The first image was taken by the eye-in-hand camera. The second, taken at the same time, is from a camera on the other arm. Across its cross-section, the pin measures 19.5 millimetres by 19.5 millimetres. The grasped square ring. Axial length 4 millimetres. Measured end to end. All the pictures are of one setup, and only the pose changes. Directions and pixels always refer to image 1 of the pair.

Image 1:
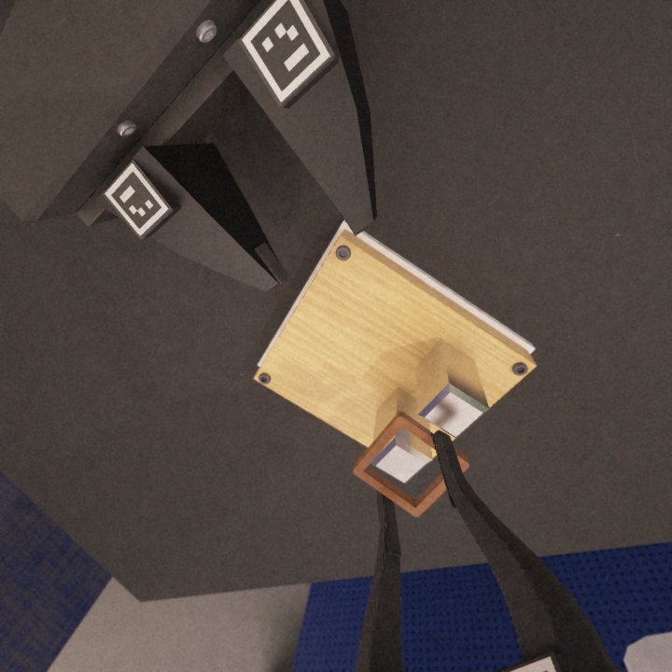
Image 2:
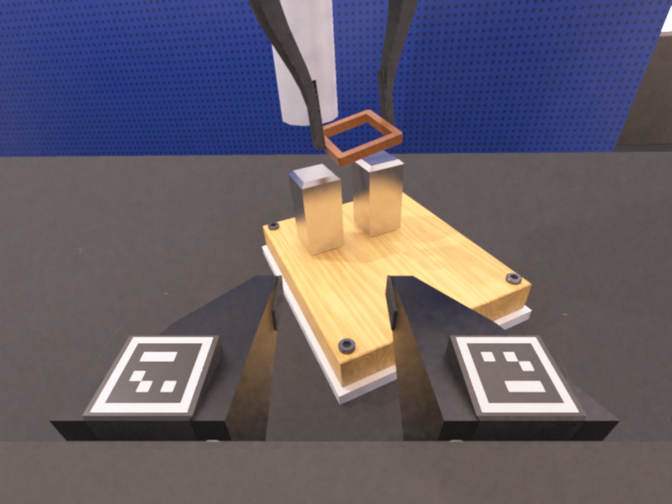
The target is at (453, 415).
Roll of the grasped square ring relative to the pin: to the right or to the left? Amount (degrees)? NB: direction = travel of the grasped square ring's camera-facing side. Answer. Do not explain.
Right, 1°
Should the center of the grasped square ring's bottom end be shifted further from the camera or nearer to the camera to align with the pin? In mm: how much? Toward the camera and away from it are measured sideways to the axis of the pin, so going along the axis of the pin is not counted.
Nearer, 11.1 mm
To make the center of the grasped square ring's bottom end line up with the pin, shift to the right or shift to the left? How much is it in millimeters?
Right, 18.1 mm
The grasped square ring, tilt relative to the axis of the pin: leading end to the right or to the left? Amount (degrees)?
Left, 2°
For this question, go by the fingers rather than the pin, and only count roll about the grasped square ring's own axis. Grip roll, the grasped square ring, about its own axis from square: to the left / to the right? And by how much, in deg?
Left, 1°
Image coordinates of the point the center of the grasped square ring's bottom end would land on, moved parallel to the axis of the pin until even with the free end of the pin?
(408, 437)
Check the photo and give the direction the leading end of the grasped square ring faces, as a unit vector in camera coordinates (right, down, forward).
[0.18, -0.26, 0.95]

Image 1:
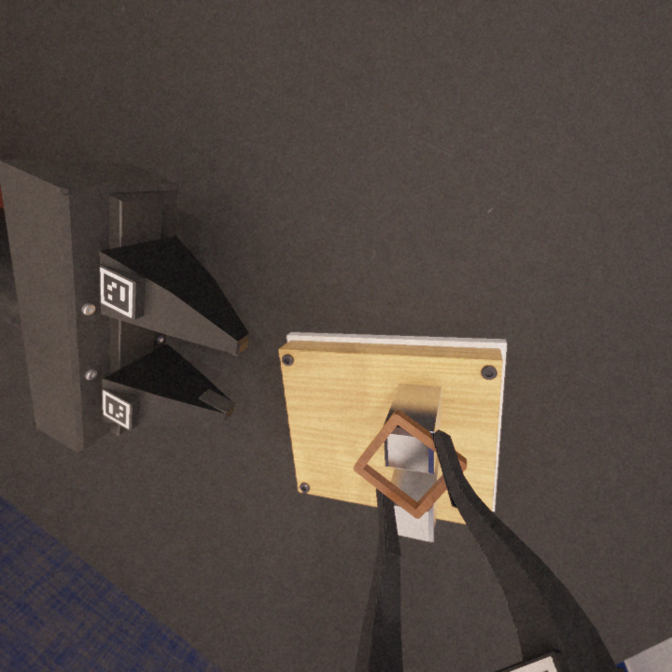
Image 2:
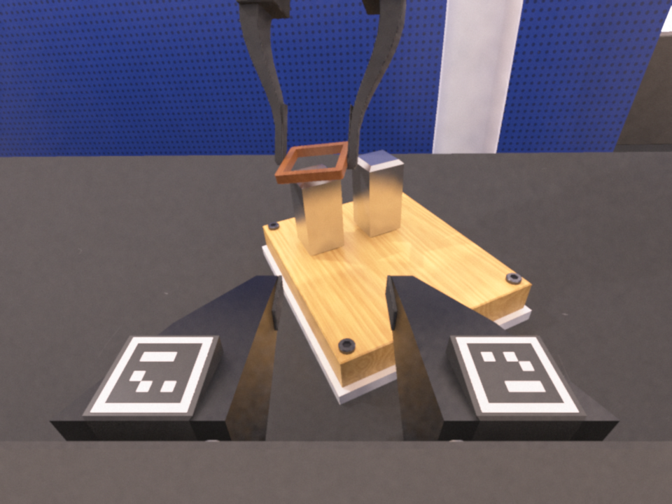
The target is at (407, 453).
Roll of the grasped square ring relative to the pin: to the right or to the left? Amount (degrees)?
Right, 34°
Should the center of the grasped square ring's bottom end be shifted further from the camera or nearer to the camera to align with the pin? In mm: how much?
Nearer, 1.7 mm
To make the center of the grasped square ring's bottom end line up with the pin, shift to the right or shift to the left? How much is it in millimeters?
Left, 1.1 mm
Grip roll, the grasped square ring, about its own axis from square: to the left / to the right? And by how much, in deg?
Left, 5°
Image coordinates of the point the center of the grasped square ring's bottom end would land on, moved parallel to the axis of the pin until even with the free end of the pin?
(409, 457)
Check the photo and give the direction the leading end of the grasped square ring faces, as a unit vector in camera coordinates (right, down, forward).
[0.33, -0.21, 0.92]

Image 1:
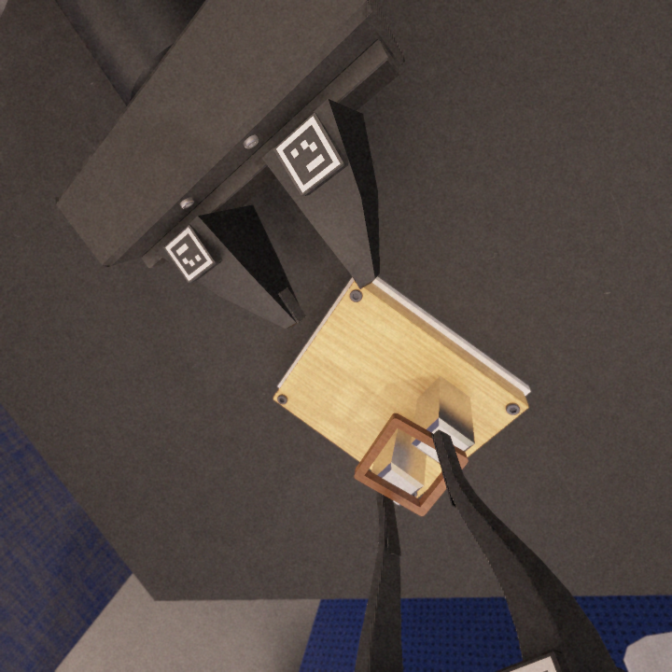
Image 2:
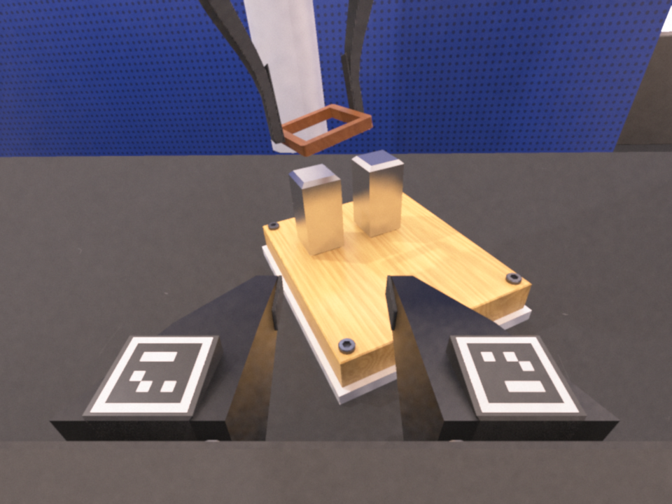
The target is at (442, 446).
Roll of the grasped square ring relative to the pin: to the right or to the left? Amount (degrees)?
Left, 6°
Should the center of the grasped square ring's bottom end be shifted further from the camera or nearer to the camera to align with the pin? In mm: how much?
Further, 9.1 mm
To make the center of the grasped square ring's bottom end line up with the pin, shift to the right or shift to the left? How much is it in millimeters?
Right, 12.7 mm
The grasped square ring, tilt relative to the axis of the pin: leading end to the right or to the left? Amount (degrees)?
Left, 6°
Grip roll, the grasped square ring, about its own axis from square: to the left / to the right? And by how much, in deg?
Left, 6°
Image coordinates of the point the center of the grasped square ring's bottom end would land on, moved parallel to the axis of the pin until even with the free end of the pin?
(413, 425)
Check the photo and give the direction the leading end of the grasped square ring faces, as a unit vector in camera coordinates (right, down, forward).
[0.17, -0.28, 0.94]

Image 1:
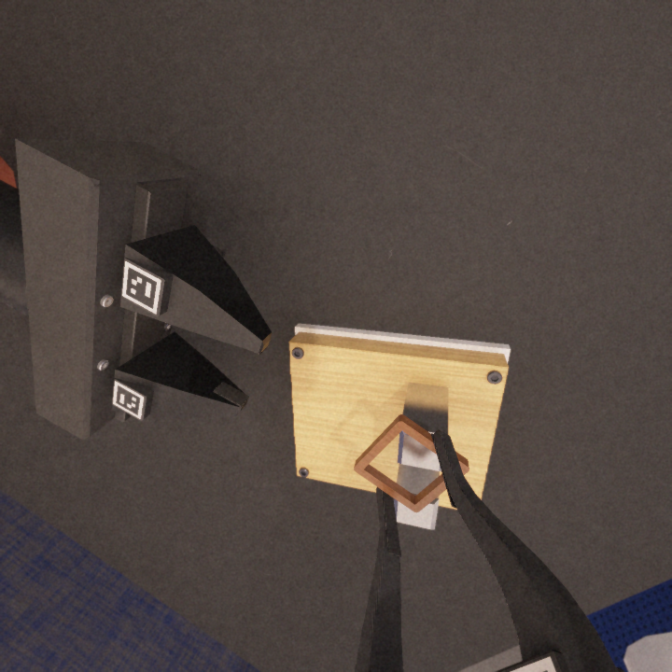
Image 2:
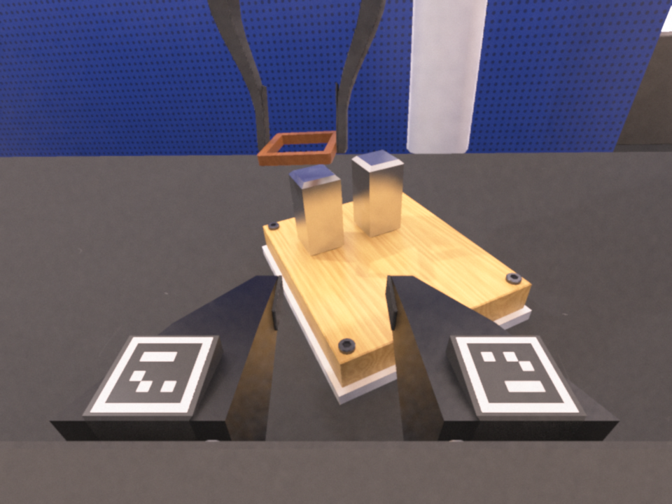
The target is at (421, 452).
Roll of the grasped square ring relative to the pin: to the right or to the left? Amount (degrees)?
Right, 33°
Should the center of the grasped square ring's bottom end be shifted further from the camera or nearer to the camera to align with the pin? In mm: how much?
Further, 5.7 mm
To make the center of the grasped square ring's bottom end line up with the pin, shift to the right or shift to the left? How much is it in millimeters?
Right, 4.3 mm
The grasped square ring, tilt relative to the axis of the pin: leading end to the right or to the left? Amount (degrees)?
Left, 2°
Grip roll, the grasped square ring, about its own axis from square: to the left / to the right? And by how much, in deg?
0°
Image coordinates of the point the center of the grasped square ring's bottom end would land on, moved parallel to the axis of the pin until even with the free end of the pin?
(412, 440)
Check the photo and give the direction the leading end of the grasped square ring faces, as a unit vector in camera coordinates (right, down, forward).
[0.23, -0.38, 0.90]
